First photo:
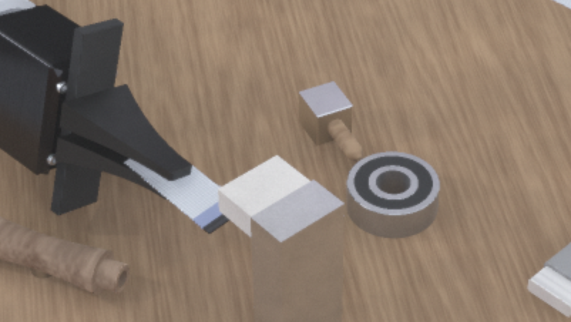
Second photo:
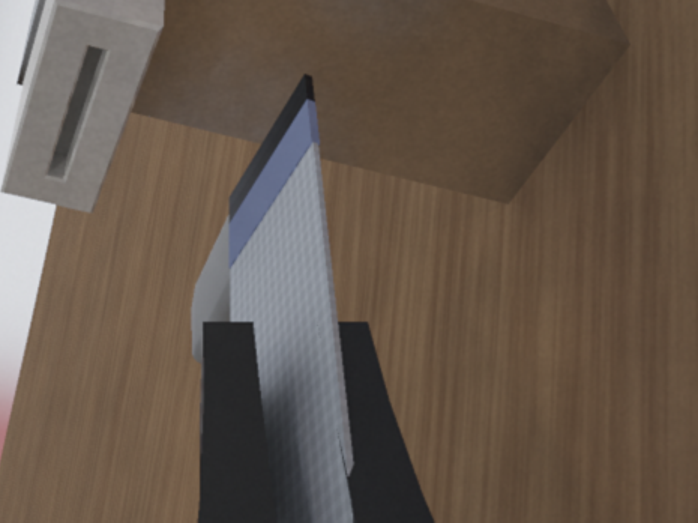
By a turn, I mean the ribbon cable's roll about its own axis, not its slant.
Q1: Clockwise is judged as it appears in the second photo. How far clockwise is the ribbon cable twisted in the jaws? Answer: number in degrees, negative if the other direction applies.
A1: 21

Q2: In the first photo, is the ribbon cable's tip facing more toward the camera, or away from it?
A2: Toward

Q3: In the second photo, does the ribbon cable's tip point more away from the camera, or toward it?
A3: Away

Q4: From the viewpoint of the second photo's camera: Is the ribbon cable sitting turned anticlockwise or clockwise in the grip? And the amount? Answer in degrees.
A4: Clockwise, 21°

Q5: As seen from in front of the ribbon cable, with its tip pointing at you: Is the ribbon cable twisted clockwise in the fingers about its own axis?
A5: No
